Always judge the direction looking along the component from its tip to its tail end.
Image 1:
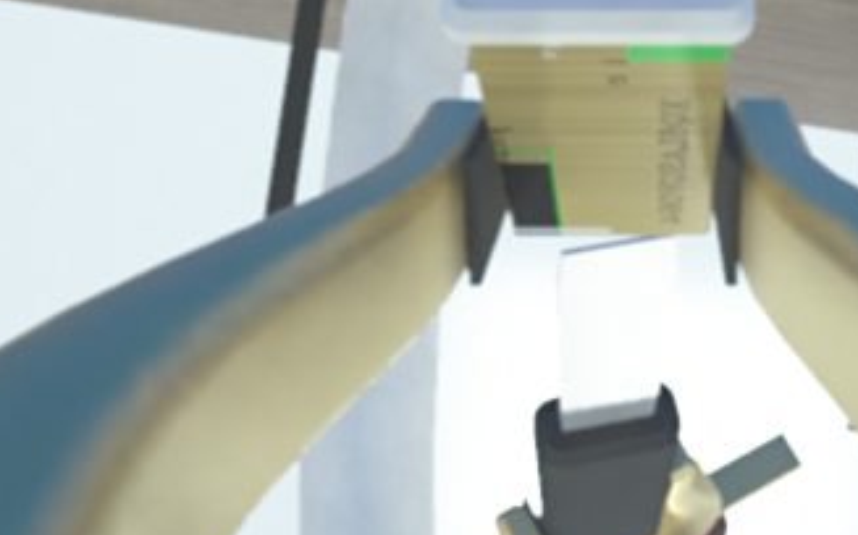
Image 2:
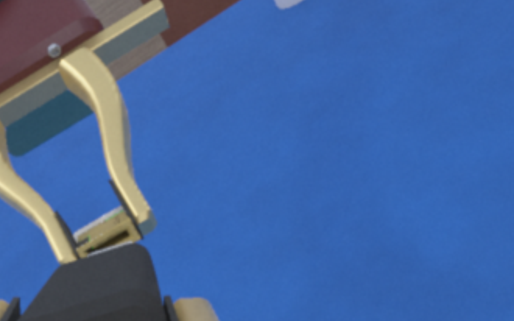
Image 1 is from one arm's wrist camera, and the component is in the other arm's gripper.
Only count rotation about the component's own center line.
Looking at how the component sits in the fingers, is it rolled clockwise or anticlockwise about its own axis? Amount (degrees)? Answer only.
clockwise, 17°
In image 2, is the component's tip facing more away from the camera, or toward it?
away
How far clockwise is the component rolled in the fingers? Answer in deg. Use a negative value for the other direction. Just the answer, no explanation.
+17
